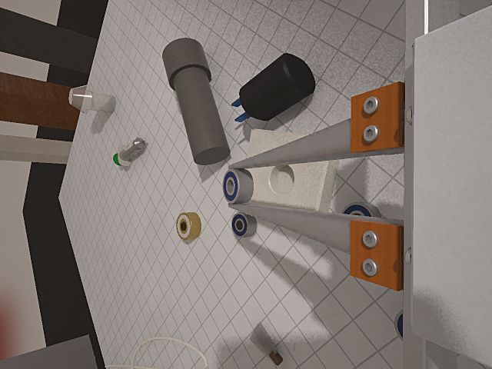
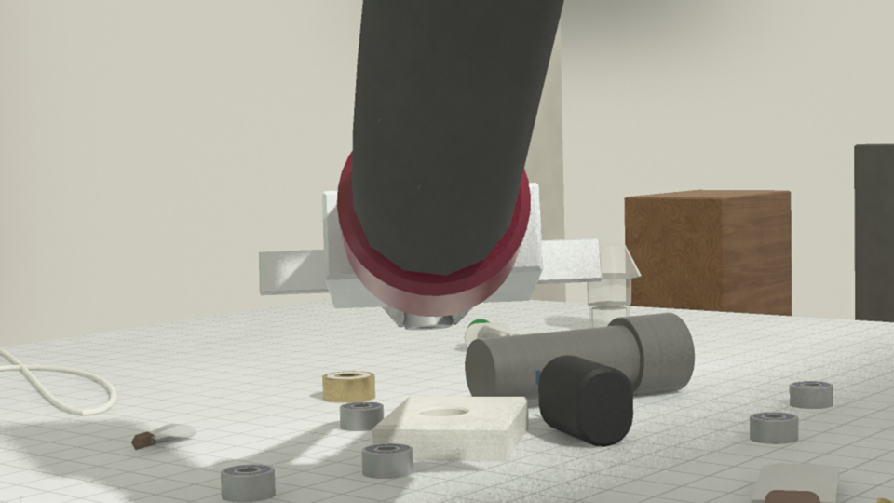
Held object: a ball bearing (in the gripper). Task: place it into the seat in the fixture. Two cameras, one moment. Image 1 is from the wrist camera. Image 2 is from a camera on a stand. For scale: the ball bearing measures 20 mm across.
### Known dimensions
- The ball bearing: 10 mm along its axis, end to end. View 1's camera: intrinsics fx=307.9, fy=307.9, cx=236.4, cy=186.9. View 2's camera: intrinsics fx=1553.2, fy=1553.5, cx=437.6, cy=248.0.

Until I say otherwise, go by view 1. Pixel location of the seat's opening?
[280, 179]
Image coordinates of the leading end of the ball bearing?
[244, 186]
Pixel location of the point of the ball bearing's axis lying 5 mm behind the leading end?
[237, 186]
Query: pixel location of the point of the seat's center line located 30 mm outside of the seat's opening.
[249, 177]
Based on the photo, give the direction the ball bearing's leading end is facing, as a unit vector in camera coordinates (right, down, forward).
[0.87, -0.01, 0.50]
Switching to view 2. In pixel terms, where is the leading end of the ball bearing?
[428, 327]
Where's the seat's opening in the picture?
[443, 411]
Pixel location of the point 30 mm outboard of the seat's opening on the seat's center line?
[441, 340]
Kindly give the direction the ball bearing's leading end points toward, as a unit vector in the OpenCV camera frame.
[0.06, 0.99, -0.15]
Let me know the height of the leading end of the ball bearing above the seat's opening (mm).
36.1
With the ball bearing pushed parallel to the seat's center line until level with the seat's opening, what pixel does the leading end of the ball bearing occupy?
[430, 412]
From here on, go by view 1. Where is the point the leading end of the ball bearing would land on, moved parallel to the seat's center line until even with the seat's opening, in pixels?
[282, 187]
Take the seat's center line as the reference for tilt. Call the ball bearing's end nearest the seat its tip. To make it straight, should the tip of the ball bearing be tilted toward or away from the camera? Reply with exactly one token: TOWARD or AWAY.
AWAY
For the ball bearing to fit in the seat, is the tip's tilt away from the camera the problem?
No
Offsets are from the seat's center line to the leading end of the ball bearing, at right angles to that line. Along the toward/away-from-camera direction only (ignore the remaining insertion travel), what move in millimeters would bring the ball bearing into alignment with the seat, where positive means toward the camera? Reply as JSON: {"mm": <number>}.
{"mm": -2.0}
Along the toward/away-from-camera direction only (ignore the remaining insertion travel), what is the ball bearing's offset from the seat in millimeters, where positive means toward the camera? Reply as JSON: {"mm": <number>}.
{"mm": 2.0}
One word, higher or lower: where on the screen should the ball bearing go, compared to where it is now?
higher
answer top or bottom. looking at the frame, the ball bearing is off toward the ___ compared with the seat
bottom
